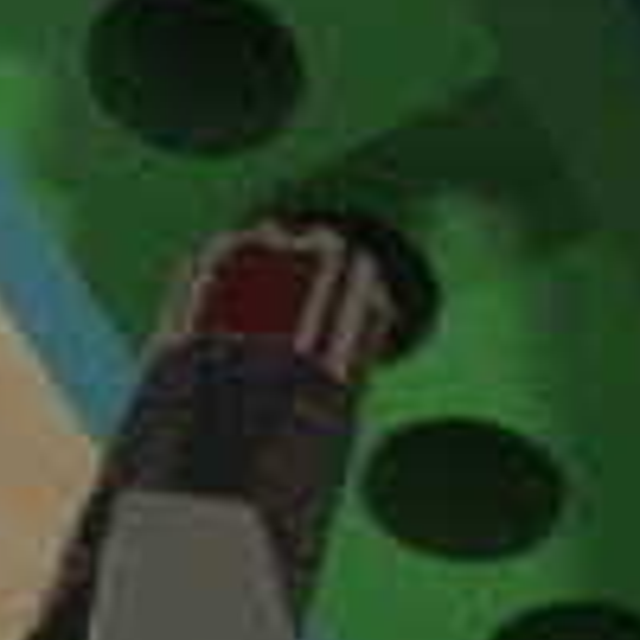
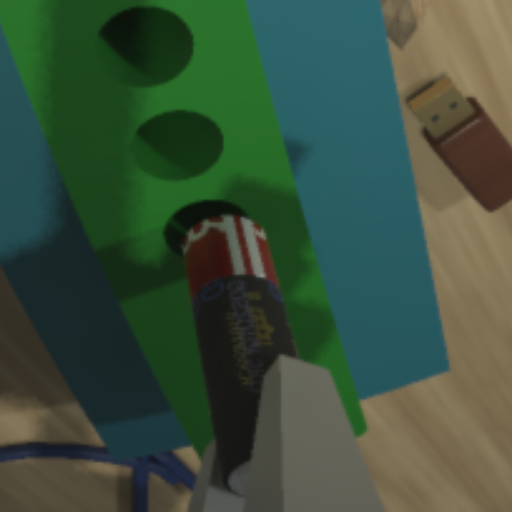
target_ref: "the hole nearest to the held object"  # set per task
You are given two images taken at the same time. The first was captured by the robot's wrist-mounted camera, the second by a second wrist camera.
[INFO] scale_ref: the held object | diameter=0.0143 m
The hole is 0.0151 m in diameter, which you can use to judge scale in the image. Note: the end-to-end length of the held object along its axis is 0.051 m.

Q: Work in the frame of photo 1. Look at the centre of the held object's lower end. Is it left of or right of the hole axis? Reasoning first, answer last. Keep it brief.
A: Tip at (286, 298), hole at (332, 292)
Gap along the axis ≈ 2.3 mm
Pushed straight in, it lands at (293, 280)
Its miss has a component of 40.9 px left
Scale that way ≈ 14.49 px/mm
Offset = 40.9 / 14.49 = 2.8 mm
So: Left
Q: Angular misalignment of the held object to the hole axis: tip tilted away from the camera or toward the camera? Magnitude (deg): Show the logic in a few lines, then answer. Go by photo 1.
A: Tip at (286, 298)
20 mm back along its center line: (227, 467)
If it were straight, that would be at (216, 472)
The difference has a component of 7.9 px toward the camera
At about 11.13 px/mm, that's 7.9 / 11.13 = 0.7 mm
Its rear end leans asin(0.7 / 20) = 2° that way, so its tip points away from the camera
So: Away, 2°
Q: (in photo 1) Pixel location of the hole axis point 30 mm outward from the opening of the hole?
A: (230, 562)
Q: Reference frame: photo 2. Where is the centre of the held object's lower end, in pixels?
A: (224, 243)
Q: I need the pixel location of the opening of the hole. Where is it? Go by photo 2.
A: (207, 230)
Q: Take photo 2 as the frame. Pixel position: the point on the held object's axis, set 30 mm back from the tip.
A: (252, 372)
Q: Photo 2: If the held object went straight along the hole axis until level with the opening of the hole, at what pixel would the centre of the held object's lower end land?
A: (221, 234)
